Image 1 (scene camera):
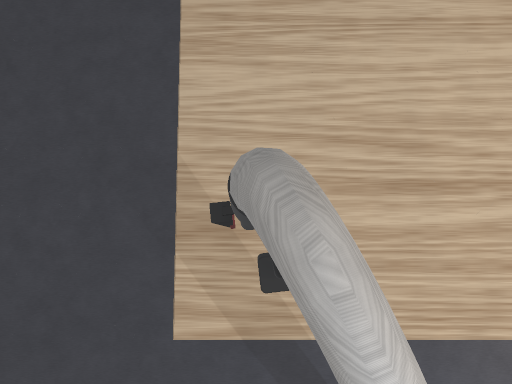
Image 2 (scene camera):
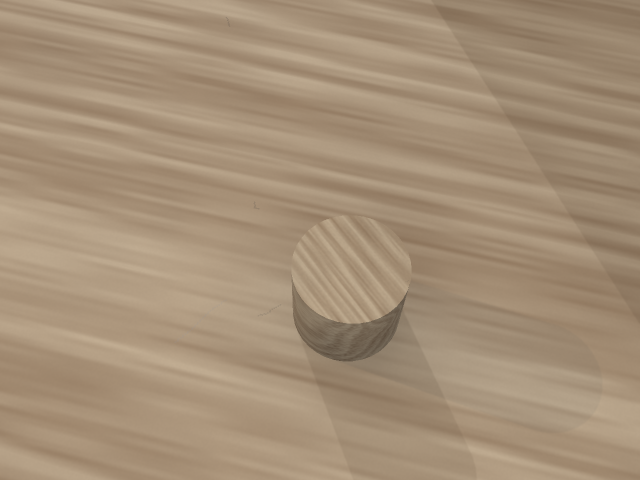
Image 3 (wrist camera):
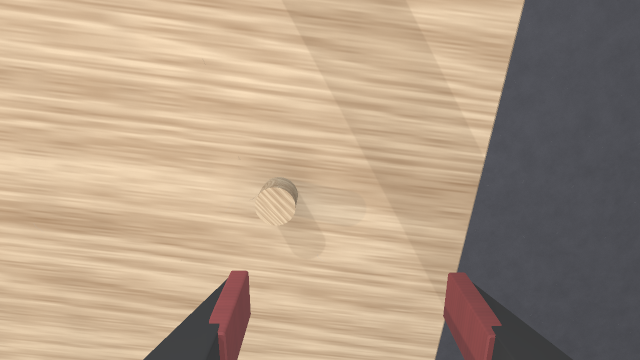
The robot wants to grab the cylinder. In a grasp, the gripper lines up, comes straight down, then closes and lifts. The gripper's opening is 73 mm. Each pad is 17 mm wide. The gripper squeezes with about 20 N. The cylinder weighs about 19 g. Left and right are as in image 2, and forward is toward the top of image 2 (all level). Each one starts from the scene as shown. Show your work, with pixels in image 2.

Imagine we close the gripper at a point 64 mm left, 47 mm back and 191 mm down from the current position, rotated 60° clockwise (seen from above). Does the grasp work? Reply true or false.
Open fingertips: (270, 253) and (365, 472)
Their height above the table: 18 mm
Way in: clear.
The fingers overlap it by 15 mm from their tips.
They meet a corner or a slope.
That's too steep for friction to hold.
Answer: false

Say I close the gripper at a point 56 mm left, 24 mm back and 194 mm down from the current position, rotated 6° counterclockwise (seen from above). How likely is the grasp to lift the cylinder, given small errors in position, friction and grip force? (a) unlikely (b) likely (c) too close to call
Open fingertips: (225, 287) and (458, 293)
Their height above the table: 15 mm
Way in: clear.
The fingers overlap it by 18 mm from their tips.
Width at the pads: 34 mm
Once gripped, the pads press on it head-on.
Weight: about 19 g
Center of mass: (348, 290), 1 mm horizontally from the middle of where it's gripped
The pads can hold that.
Answer: b

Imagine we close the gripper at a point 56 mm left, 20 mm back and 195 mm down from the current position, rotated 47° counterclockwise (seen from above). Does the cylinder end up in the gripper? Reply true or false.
Open fingertips: (247, 347) and (422, 213)
Their height above the table: 14 mm
Way in: clear.
The fingers overlap it by 19 mm from their tips.
Width at the pads: 34 mm
Once gripped, the pads press on it head-on.
Weight: about 19 g
Center of mass: (348, 290), 6 mm horizontally from the middle of where it's gripped
The pads can hold that.
Answer: true

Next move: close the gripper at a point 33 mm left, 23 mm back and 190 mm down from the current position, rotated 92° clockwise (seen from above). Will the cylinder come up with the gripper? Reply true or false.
Open fingertips: (403, 394) and (425, 182)
Their height above the table: 18 mm
Way in: clear.
The fingers overlap it by 14 mm from their tips.
They only catch its edge, so the first finger pushes it aside.
Answer: false
